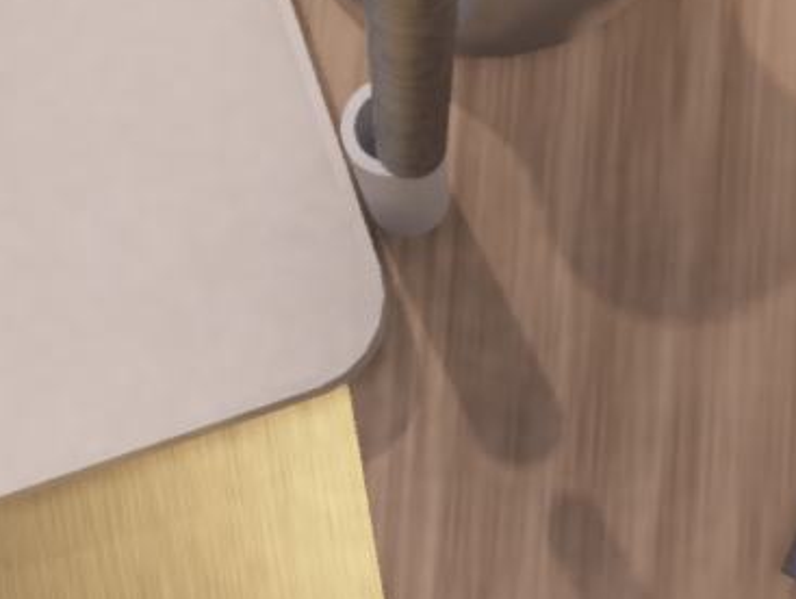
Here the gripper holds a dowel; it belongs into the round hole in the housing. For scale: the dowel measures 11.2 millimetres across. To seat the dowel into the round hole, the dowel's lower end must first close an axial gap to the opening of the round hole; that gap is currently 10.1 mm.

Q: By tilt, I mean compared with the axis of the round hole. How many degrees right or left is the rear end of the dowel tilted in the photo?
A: 5° right.
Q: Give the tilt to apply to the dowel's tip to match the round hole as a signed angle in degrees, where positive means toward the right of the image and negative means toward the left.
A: +5°
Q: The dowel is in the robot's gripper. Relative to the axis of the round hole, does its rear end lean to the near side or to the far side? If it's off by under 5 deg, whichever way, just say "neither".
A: neither
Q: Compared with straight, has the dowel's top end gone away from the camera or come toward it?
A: Away
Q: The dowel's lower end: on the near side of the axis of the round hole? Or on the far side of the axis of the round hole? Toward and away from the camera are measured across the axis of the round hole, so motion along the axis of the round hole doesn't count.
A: Near side
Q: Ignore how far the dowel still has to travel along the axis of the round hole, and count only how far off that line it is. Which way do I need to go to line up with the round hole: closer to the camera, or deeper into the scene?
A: Deeper into the scene.
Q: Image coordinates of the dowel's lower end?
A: (411, 145)
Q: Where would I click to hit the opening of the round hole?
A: (391, 125)
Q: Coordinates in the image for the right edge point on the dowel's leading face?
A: (446, 138)
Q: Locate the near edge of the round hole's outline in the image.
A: (399, 161)
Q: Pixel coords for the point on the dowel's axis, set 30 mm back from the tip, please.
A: (411, 44)
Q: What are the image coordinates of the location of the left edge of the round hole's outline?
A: (354, 135)
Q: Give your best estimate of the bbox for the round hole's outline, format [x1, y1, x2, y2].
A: [354, 89, 428, 162]
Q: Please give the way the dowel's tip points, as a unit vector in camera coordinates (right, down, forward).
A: [0.05, 0.16, 0.99]
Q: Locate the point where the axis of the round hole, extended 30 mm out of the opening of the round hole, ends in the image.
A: (371, 44)
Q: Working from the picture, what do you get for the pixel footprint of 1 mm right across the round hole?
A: 6.0
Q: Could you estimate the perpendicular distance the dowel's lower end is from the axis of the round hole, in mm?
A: 8 mm
